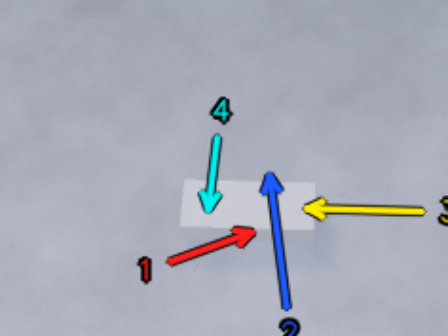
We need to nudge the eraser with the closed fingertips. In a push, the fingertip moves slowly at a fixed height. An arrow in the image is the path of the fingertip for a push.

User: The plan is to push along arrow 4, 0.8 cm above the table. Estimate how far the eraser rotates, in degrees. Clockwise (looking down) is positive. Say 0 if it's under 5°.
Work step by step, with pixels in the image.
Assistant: The push goes from [217, 137] to [208, 209].
In the image, it goes mostly down.
The center of mass is at [248, 211].
The push's line passes left of the center of mass.
Pushing down, left of the center of mass, turns it counterclockwise.
Answer: -36
